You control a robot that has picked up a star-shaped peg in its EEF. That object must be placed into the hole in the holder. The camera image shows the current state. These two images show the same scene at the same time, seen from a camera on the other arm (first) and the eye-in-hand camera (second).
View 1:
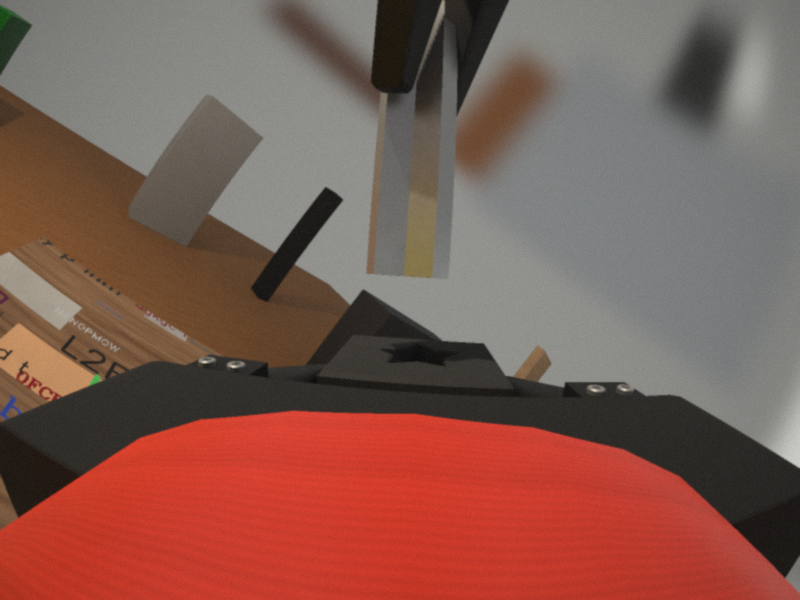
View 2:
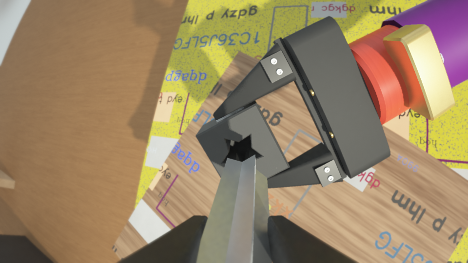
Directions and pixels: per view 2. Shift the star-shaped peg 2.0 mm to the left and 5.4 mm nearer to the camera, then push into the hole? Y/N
No. Swing the star-shaped peg's back end 3 deg to the right, pivoting on its tip. Then make that move, and guide it straight in.
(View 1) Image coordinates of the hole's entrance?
[418, 353]
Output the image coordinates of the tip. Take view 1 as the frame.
[405, 276]
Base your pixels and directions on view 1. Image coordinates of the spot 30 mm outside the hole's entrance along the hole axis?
[423, 266]
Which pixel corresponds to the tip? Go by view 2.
[244, 173]
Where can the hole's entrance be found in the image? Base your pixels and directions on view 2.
[241, 153]
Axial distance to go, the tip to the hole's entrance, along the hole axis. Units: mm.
26.2 mm
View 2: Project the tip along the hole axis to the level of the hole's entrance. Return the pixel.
[243, 160]
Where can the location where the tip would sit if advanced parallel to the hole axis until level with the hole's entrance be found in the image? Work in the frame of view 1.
[401, 352]
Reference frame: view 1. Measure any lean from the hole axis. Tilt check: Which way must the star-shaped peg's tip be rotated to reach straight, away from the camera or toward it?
The tip must be rotated 3° away from the camera.
